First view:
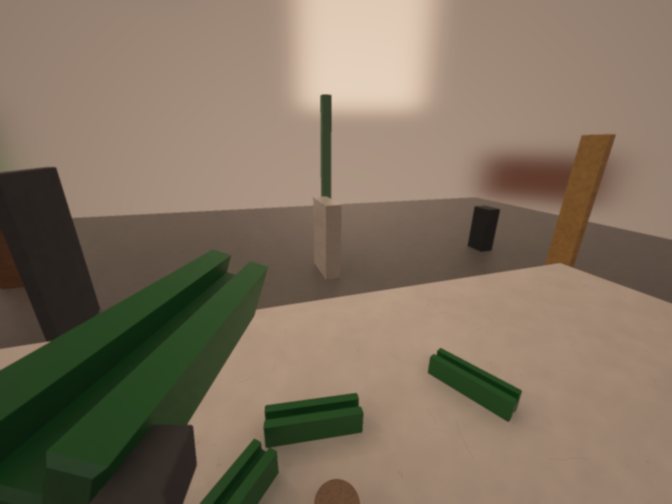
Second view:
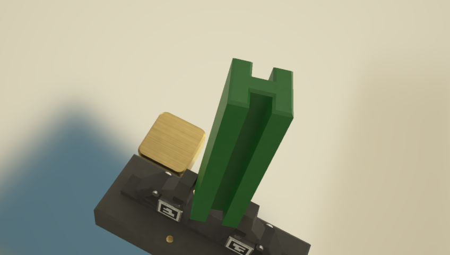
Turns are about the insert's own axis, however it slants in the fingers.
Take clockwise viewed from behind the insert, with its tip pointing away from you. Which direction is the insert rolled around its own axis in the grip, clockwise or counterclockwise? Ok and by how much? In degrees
clockwise, 18.2°
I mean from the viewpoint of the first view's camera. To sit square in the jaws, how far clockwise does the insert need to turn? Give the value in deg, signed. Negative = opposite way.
-18.2
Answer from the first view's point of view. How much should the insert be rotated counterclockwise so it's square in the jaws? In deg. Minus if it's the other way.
18.2
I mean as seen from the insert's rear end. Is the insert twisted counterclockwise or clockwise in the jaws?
clockwise
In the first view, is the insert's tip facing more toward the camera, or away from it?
away
